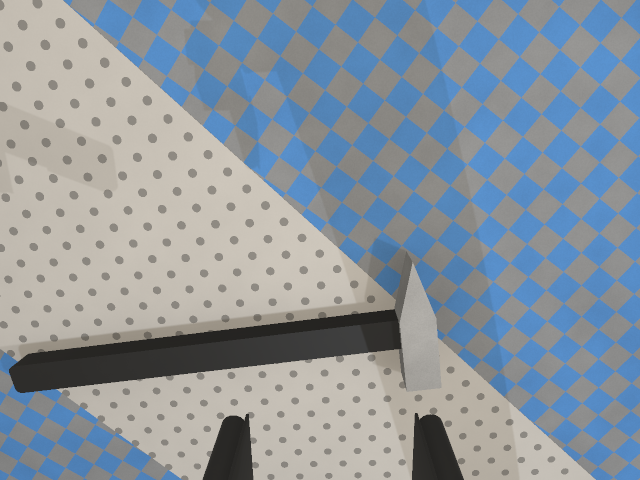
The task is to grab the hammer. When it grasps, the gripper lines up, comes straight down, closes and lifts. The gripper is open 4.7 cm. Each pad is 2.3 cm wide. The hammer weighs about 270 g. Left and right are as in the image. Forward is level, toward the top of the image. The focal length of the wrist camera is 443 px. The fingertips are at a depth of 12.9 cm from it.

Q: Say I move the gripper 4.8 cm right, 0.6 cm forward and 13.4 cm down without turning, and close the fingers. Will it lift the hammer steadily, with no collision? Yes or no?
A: Yes

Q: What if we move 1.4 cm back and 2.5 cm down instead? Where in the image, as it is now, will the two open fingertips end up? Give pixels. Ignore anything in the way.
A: [264, 429] and [397, 428]

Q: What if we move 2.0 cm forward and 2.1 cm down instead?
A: [259, 350] and [404, 349]

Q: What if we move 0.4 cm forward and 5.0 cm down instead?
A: [271, 348] and [390, 347]
